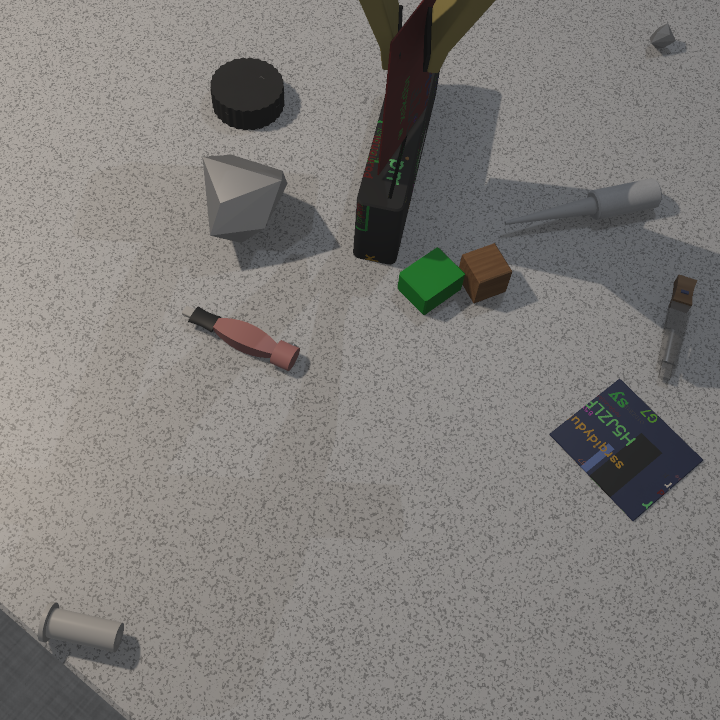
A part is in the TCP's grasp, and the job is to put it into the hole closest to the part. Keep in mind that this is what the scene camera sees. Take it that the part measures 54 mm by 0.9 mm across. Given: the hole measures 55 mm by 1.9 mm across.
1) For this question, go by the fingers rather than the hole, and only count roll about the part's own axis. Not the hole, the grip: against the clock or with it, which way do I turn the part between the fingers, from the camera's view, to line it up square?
against

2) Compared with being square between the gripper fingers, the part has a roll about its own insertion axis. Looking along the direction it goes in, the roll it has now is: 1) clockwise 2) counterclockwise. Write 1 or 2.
1

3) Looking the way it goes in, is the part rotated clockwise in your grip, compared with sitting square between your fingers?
Yes

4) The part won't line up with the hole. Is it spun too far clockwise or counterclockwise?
It's spun 17° too far clockwise.

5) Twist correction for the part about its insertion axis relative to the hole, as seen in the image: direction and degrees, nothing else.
counterclockwise 17°

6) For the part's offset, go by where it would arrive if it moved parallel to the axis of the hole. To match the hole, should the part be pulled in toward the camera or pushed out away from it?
Pulled in

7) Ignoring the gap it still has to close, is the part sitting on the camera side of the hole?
No
